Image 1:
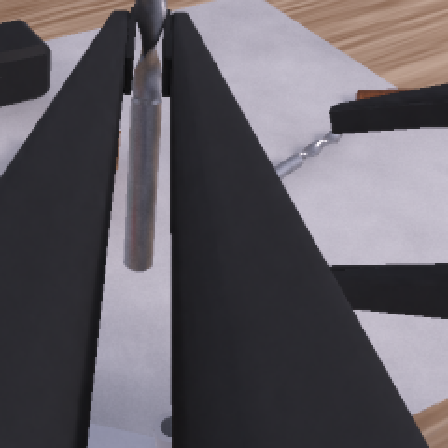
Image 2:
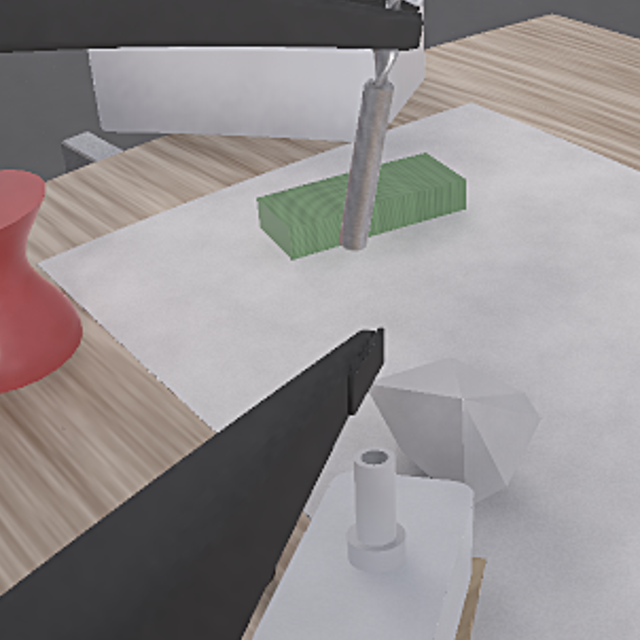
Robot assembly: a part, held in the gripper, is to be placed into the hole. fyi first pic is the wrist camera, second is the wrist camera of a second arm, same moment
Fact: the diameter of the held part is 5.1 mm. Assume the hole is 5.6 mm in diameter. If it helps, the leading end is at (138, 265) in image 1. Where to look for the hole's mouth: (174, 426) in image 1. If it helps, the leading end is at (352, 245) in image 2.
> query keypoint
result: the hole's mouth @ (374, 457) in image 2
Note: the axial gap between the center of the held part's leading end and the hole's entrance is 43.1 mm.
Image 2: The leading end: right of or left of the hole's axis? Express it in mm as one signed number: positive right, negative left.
-3
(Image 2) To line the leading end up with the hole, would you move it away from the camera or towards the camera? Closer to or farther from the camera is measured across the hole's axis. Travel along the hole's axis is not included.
towards
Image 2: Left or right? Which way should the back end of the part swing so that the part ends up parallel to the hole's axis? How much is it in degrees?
left, 9°
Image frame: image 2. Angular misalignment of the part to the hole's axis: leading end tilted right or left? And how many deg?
left, 9°
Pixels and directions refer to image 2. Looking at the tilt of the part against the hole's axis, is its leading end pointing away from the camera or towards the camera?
away
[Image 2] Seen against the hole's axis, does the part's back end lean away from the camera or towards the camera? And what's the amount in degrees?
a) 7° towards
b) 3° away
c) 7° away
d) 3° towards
a
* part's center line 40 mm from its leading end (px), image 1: (148, 46)
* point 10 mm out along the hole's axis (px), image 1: (169, 389)
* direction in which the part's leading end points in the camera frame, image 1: [-0.01, 0.93, 0.38]
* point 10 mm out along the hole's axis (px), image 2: (373, 412)
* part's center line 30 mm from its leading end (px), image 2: (378, 90)
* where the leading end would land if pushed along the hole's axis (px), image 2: (357, 451)
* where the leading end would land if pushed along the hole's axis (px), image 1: (160, 439)
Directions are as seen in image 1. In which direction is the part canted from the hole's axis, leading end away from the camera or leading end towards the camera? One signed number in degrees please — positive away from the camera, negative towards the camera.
-8
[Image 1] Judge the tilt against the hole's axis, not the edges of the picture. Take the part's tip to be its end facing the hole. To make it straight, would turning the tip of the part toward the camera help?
No
